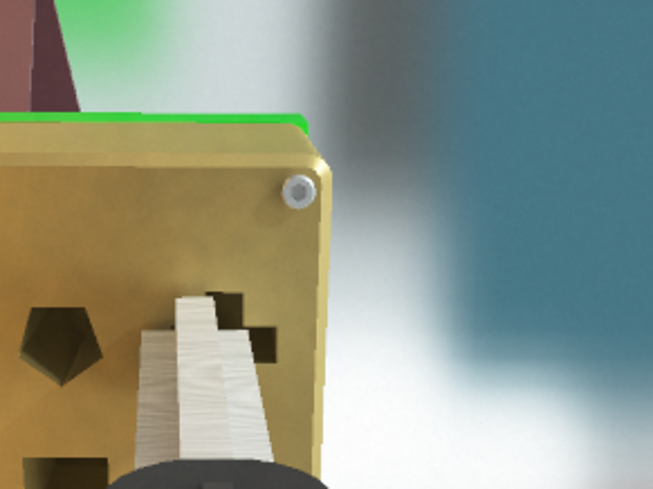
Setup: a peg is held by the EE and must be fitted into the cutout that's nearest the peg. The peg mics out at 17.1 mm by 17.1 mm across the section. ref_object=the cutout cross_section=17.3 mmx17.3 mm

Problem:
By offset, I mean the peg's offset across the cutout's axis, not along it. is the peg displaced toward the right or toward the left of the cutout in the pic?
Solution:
toward the left
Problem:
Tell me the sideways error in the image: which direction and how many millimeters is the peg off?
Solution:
Left, 5 mm
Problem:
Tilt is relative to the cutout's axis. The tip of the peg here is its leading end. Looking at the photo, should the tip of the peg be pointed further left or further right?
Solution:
It should be pointed further right.
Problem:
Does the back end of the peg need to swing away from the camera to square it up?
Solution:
No
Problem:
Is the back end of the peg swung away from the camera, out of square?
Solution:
Yes
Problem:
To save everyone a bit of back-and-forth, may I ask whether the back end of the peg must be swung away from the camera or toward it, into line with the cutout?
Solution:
Toward
